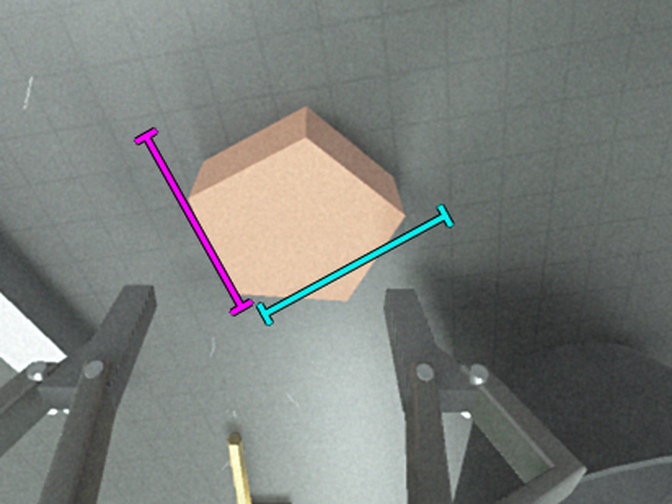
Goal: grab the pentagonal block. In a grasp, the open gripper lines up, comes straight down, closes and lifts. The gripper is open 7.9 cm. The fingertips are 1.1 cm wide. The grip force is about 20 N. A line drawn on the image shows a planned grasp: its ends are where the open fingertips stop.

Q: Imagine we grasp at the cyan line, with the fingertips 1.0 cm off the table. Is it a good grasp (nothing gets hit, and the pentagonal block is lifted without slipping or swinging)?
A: No
